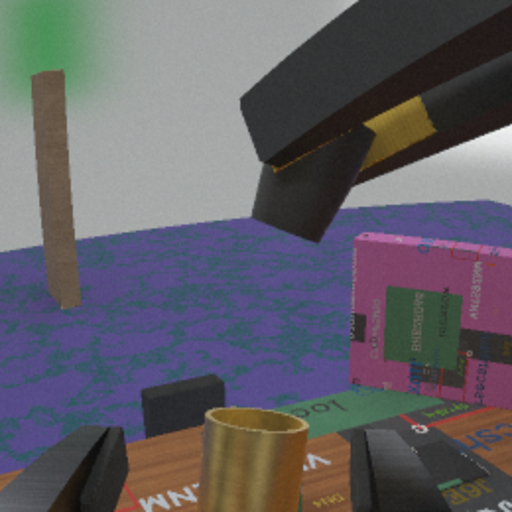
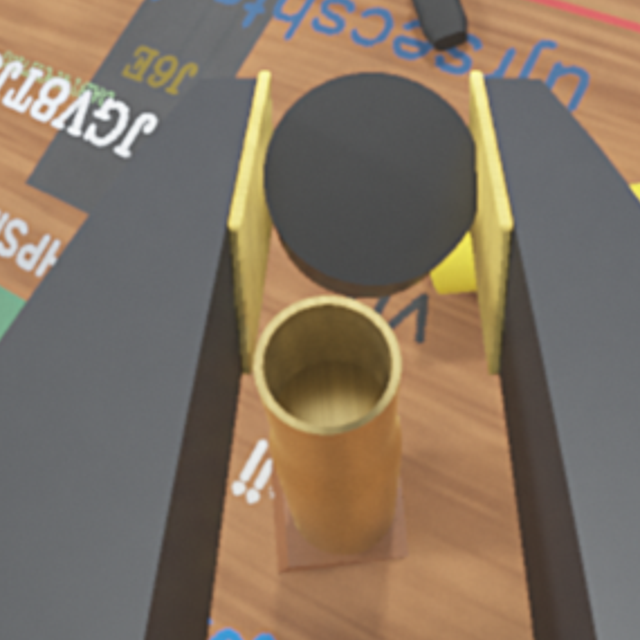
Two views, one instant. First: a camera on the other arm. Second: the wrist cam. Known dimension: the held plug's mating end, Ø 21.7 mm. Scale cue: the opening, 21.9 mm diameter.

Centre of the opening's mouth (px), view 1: [257, 419]
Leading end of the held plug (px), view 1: [284, 230]
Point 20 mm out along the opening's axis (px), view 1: [267, 334]
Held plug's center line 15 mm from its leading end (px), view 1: [308, 171]
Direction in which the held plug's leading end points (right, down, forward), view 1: [-0.37, 0.89, 0.27]
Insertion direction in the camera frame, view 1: [-0.13, 0.97, 0.21]
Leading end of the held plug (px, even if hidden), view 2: [359, 232]
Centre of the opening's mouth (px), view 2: [327, 363]
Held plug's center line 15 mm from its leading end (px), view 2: [366, 206]
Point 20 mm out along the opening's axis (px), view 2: [322, 319]
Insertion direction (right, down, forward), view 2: [0.00, 0.49, 0.87]
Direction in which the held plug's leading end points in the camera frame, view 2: [-0.06, 0.25, 0.97]
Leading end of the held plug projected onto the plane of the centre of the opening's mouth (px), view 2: [362, 350]
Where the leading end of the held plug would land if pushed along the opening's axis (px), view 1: [262, 414]
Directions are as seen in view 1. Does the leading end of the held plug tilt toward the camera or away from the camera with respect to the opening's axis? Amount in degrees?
5 degrees away
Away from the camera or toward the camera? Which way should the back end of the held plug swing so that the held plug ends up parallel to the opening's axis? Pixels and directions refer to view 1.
Away
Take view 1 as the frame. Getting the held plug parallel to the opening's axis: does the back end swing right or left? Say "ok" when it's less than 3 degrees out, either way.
Left
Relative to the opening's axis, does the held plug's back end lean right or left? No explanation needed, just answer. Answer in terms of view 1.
Right
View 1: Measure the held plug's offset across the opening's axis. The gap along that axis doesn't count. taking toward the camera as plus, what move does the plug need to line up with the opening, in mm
+6.2 mm
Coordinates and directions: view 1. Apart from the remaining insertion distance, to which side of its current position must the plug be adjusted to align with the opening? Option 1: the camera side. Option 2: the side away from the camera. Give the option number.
1
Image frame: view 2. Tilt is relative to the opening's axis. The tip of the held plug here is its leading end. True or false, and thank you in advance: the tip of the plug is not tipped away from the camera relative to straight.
False
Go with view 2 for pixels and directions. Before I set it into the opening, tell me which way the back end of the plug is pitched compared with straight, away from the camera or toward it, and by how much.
Toward the camera by 15°
